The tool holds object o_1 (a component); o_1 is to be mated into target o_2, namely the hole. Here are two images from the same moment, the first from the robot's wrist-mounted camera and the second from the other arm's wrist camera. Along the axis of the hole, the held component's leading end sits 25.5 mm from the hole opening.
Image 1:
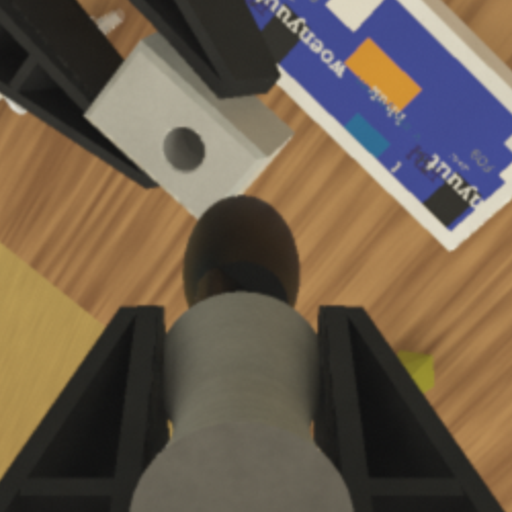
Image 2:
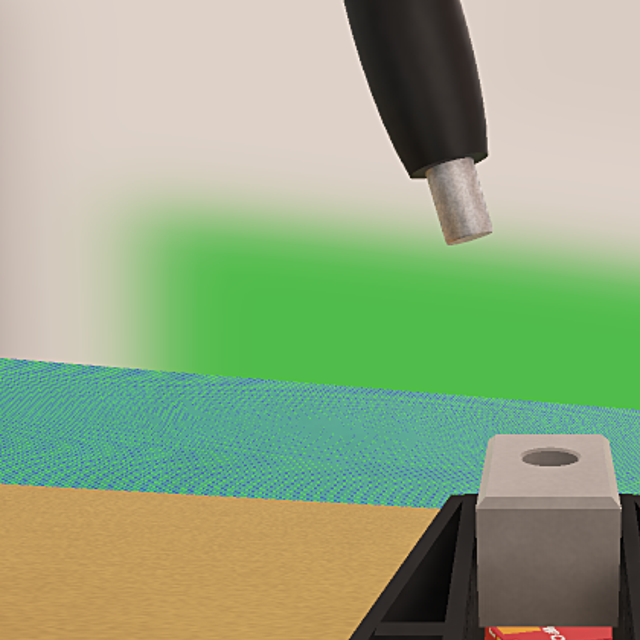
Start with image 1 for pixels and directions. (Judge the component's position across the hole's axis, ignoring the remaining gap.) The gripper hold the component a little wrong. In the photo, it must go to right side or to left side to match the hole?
Left side
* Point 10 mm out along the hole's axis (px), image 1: (160, 167)
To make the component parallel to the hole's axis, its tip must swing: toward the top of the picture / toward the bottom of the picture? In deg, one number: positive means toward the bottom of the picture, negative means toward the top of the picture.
-6
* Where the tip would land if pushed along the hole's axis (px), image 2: (475, 424)
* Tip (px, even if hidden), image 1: (241, 217)
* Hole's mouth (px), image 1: (183, 149)
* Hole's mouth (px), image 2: (550, 456)
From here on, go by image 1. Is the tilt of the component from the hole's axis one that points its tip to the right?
No
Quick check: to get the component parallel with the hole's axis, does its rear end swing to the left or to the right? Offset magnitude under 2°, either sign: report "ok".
Left
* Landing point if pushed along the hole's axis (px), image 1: (293, 167)
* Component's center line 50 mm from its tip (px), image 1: (241, 324)
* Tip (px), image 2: (470, 238)
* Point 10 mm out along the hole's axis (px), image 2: (550, 380)
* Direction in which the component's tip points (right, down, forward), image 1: [0.00, -0.33, 0.94]
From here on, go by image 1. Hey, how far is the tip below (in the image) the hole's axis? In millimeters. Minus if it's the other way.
1
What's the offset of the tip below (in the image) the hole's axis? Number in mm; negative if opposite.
1
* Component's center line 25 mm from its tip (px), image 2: (413, 43)
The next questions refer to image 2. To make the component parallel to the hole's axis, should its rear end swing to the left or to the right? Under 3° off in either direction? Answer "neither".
Right
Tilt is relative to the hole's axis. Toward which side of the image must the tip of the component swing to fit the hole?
Left
